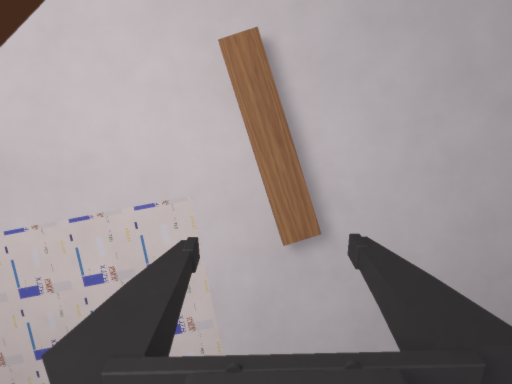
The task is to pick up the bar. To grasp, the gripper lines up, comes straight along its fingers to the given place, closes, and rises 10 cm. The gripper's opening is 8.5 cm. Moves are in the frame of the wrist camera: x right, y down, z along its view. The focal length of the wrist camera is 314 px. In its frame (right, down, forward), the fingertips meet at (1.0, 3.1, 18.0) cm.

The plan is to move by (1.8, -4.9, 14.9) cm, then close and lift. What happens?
It's held firmly, and lifts cleanly.

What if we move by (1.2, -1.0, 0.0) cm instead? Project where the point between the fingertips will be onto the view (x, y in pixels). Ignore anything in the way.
(295, 228)

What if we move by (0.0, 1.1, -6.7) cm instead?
(284, 307)

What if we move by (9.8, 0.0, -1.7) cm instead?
(466, 251)

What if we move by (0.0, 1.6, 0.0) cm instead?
(273, 273)

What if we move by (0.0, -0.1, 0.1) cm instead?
(273, 244)

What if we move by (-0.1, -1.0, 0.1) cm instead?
(272, 227)
